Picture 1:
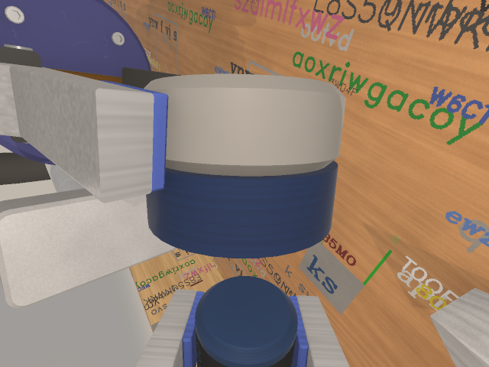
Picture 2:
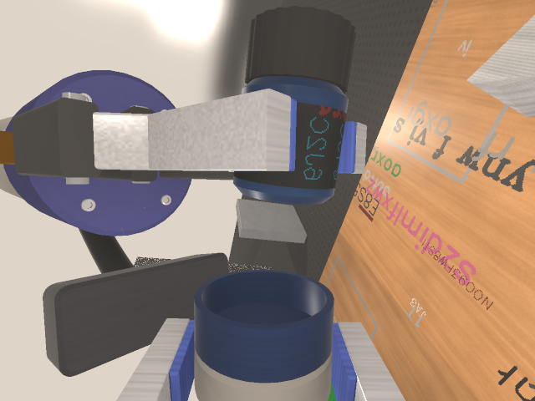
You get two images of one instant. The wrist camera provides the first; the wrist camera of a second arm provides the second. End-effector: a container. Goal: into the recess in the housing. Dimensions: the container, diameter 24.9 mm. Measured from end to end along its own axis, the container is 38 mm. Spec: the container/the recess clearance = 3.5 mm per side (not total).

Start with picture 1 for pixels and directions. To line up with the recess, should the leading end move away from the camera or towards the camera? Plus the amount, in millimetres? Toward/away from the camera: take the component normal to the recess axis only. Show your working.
Picture 1: leading end at (246, 306), recess at (239, 212)
Picture 2: leading end at (282, 195), recess at (264, 292)
Let g be the gap along the axis, d the offset away from picture 1's camera, and s the offset to the right in picture 1
s ≈ 2.1 mm
In picture 1 it looks 22.5 mm out along the axis: 0.93 g - 0.36 d + 0.01 s = 22.5
In picture 2 it looks 4.1 mm across the axis (right is positive): 0.75 d + 0.66 s = 4.1
Solving: g = 25.6 mm, d = 3.6 mm
Final answer: towards, 3.6 mm

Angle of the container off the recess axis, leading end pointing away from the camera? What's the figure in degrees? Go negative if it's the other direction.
-8

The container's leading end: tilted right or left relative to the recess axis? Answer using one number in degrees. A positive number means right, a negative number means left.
+1

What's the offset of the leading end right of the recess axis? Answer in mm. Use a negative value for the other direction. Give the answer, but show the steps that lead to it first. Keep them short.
Leading end at (246, 306), recess at (239, 212)
Gap along the axis ≈ 25.5 mm
Pushed straight in, it lands at (249, 206)
Its miss has a component of 9.8 px right
Scale that way ≈ 4.72 px/mm
Offset = 9.8 / 4.72 = 2.1 mm
Final answer: +2.1
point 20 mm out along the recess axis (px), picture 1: (237, 296)
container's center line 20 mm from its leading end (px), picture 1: (243, 361)
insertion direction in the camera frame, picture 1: [0.02, -0.97, -0.24]
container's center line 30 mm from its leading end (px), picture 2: (297, 68)
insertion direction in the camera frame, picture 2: [-0.02, 1.00, 0.08]
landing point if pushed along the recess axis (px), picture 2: (280, 294)
